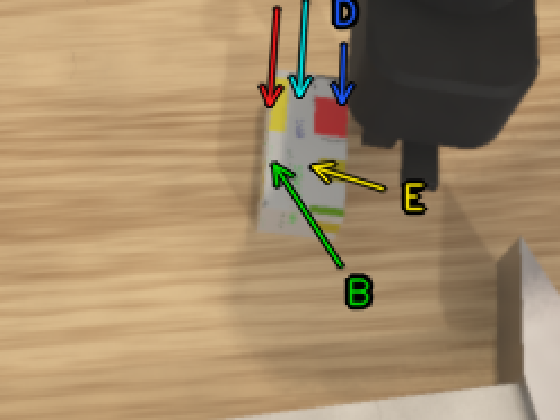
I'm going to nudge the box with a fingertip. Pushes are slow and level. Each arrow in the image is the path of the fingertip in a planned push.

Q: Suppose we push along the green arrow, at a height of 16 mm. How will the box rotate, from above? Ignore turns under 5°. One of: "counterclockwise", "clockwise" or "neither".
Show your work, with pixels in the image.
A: The push goes from [340, 265] to [274, 165].
In the image, it goes mostly up.
The center of mass is at [303, 153].
The push's line passes left of the center of mass.
Pushing up, left of the center of mass, turns it clockwise.
Answer: clockwise
